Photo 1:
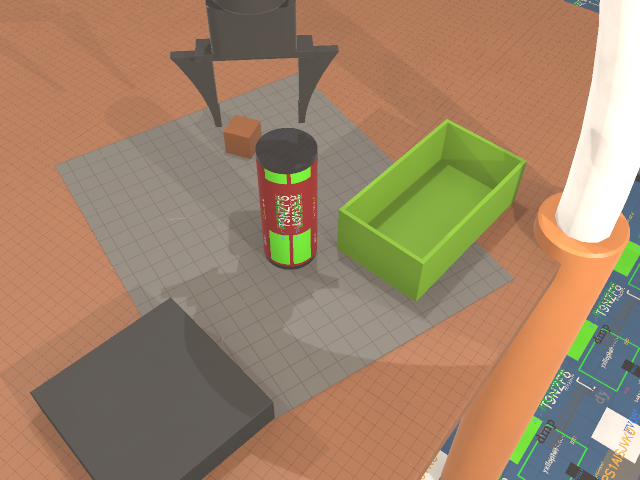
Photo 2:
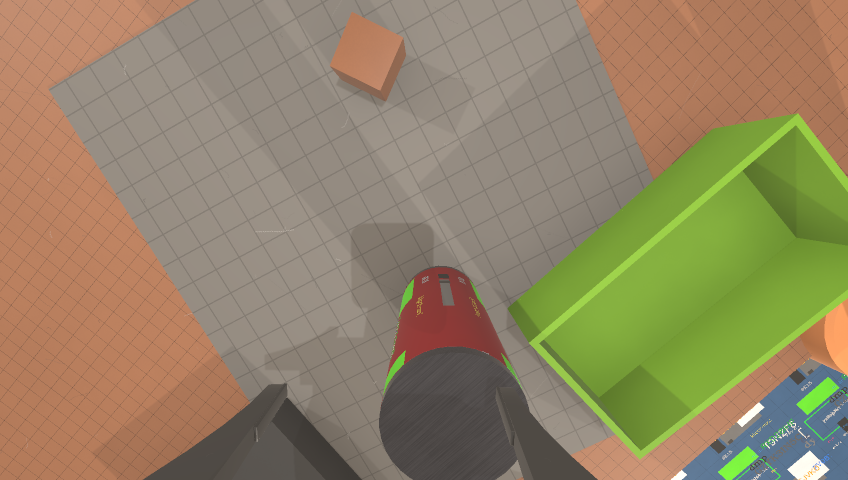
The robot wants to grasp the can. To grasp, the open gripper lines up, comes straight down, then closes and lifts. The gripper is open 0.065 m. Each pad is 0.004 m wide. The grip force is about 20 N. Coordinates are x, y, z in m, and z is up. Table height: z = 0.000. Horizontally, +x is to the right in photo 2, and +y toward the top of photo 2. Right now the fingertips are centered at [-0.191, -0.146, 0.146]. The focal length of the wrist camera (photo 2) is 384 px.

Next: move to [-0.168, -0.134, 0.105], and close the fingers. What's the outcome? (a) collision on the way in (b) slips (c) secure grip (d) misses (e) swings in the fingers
d
